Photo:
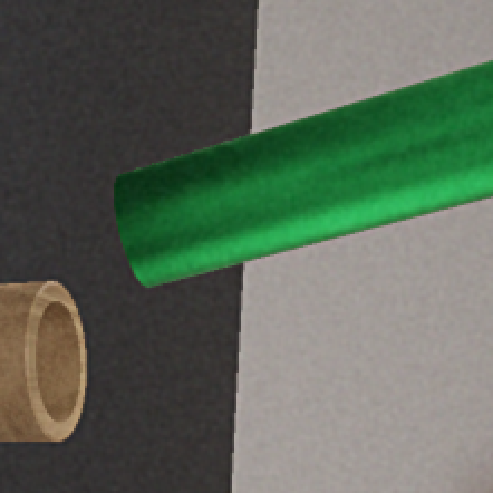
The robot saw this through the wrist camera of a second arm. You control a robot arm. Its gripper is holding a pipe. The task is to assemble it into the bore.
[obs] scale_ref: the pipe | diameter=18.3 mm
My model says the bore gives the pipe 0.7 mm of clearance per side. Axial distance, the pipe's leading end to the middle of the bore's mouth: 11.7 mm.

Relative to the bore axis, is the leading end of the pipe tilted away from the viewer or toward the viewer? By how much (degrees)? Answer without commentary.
0°

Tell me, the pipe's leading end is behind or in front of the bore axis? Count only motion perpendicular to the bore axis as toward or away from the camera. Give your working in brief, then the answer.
Leading end at (135, 231), bore at (59, 362)
Gap along the axis ≈ 11.7 mm
Pushed straight in, it lands at (67, 236)
Its miss has a component of 15.6 px away from the viewer
Scale that way ≈ 2.23 px/mm
Offset = 15.6 / 2.23 = 7.0 mm
Final answer: behind

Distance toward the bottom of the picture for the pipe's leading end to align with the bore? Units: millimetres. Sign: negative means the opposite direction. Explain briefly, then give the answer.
Leading end at (135, 231), bore at (59, 362)
Gap along the axis ≈ 11.7 mm
Pushed straight in, it lands at (67, 236)
Its miss has a component of 125.0 px toward the top of the picture
Scale that way ≈ 6.23 px/mm
Offset = 125.0 / 6.23 = 20.1 mm
Final answer: 20.1

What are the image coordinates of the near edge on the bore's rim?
(35, 367)

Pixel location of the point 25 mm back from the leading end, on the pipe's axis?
(288, 188)

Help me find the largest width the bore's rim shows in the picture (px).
122 px

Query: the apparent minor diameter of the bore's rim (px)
45 px

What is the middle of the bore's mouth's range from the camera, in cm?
14.9 cm

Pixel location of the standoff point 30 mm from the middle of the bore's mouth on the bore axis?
(244, 356)

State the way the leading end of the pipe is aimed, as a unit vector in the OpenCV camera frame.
[-0.93, 0.19, 0.32]

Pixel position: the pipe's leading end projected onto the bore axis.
(129, 360)
